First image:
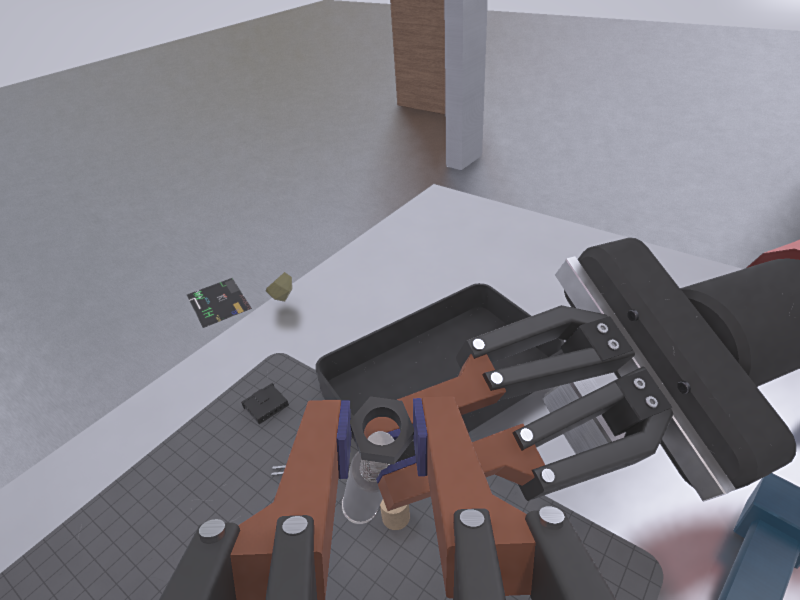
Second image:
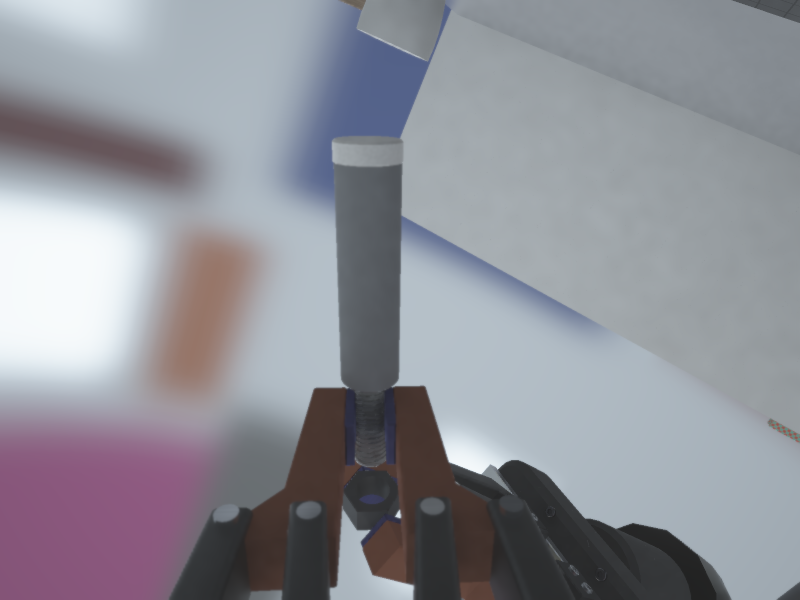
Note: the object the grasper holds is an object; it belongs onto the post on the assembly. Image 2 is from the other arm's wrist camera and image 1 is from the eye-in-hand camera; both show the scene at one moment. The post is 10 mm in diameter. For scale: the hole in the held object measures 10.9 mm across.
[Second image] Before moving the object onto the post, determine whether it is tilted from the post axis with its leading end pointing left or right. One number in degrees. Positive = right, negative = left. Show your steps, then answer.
Leading end at [372, 489]
10 mm back along its center line: [371, 511]
If it were straight, that would be at [372, 514]
The difference has a component of 0.7 px left
At about 3.13 px/mm, that's 0.7 / 3.13 = 0.2 mm
Its rear end leans asin(0.2 / 10) = 1° that way, so its leading end points right
So: 1
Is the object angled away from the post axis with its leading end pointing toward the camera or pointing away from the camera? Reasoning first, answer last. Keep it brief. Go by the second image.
Leading end at [372, 489]
10 mm back along its center line: [371, 511]
If it were straight, that would be at [372, 514]
The difference has a component of 2.7 px away from the camera
At about 2.37 px/mm, that's 2.7 / 2.37 = 1.1 mm
Its rear end leans asin(1.1 / 10) = 6° that way, so its leading end points toward the camera
So: Toward
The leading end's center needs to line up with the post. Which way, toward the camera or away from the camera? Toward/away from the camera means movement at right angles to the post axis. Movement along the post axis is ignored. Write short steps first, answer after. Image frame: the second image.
The second image: leading end at [372, 489], post at [370, 456]
The first image: leading end at [382, 434], post at [380, 446]
Let g be the gap along the axis, d the offset away from the second image's camera, and s the offset to the right in the second image
s ≈ 0.4 mm
In the second image it looks 9.8 mm out along the axis: 0.78 g - 0.63 d = 9.8
In the first image it looks -0.7 mm across the axis (right is positive): -0.76 d + 0.65 s = -0.7
Solving: g = 13.6 mm, d = 1.3 mm
So: Toward
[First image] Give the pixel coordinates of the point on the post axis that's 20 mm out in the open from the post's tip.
[388, 425]
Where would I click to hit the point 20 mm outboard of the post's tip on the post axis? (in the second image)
[371, 508]
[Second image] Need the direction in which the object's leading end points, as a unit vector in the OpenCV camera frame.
[0.04, -0.88, -0.48]
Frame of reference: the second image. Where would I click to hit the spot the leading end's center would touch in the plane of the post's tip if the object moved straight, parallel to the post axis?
[372, 454]
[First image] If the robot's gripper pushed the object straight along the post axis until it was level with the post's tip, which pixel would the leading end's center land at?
[377, 448]
